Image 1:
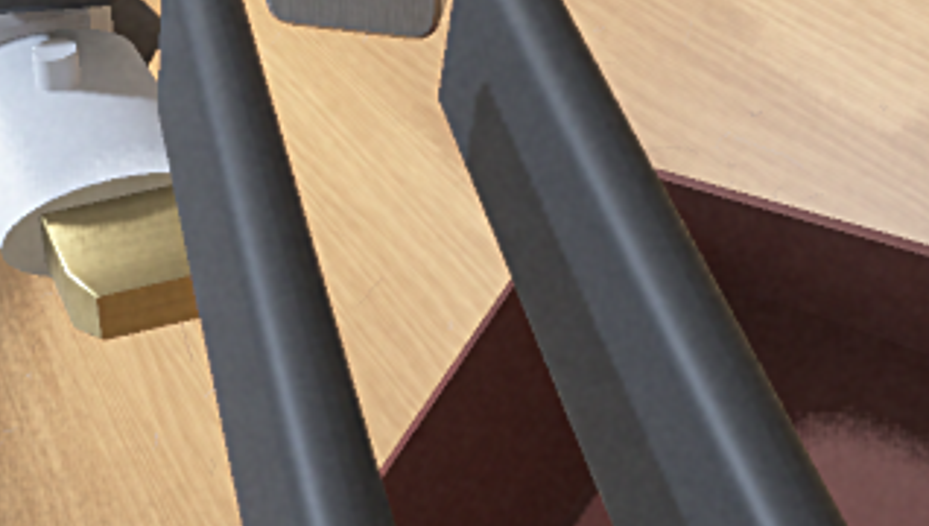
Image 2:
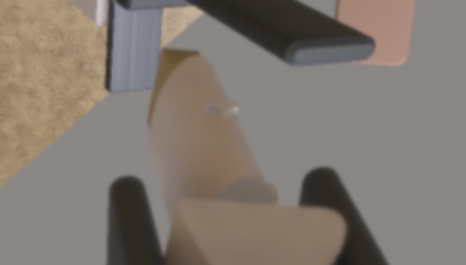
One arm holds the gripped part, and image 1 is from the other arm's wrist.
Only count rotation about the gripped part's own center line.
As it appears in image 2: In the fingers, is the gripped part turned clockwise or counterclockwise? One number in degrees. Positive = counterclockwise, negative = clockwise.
-8.0
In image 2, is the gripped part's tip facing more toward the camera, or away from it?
away
